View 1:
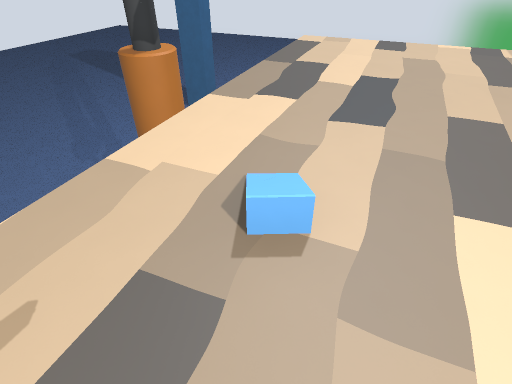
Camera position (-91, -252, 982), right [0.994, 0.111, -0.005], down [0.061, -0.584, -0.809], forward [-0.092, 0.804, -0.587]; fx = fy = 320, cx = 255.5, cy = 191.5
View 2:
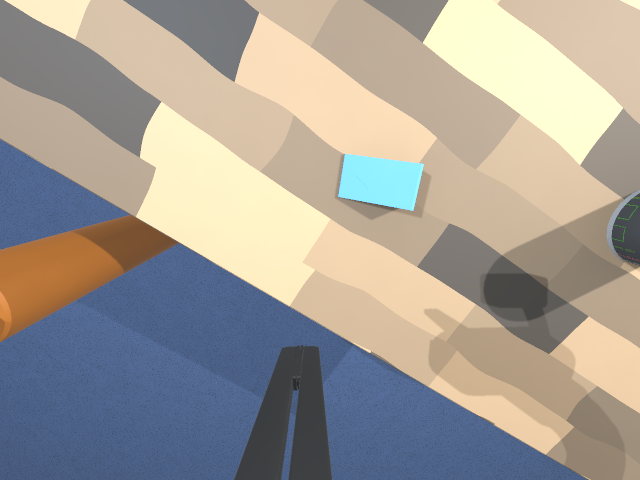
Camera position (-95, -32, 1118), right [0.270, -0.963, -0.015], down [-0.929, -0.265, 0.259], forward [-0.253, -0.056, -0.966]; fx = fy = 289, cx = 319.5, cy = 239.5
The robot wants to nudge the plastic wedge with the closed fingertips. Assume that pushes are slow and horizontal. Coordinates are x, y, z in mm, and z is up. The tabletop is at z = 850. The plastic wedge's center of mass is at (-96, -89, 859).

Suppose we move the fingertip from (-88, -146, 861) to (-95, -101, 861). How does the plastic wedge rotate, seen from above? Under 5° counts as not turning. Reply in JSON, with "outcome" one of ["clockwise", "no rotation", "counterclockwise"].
{"outcome": "no rotation"}
